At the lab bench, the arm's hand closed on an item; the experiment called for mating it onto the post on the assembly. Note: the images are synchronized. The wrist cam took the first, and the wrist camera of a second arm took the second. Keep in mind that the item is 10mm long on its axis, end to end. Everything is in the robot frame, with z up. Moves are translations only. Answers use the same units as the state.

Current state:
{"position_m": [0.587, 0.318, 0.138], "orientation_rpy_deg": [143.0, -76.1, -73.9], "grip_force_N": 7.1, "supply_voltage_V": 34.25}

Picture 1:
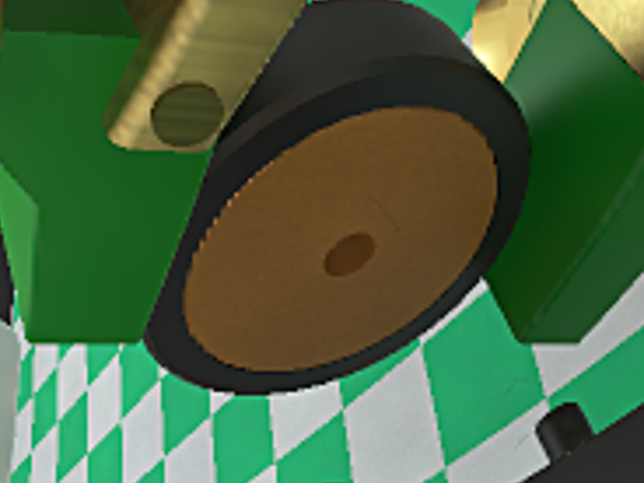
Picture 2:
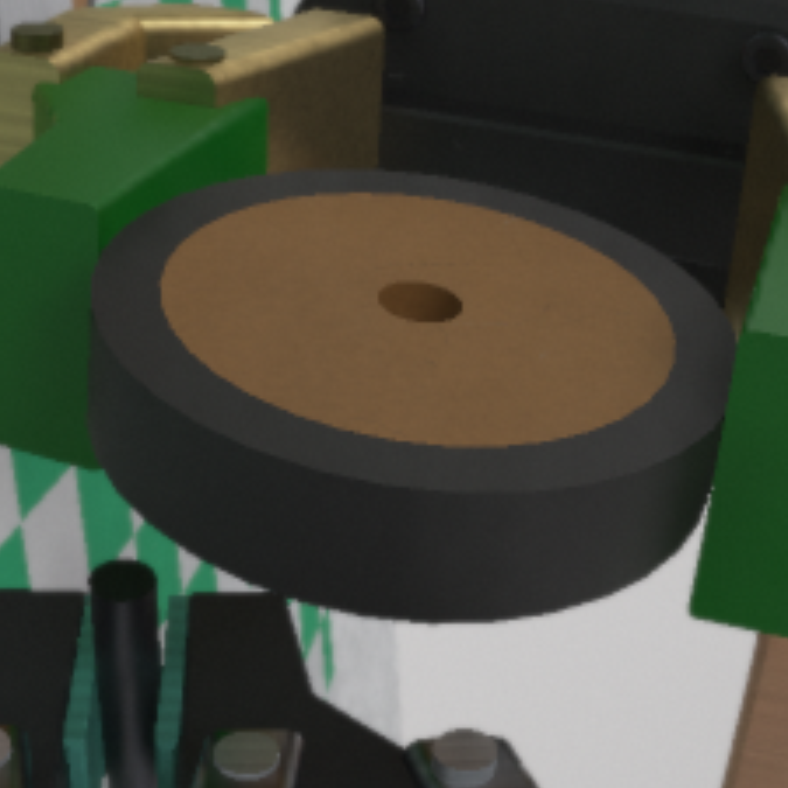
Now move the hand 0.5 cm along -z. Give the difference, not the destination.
[0.000, 0.000, -0.005]
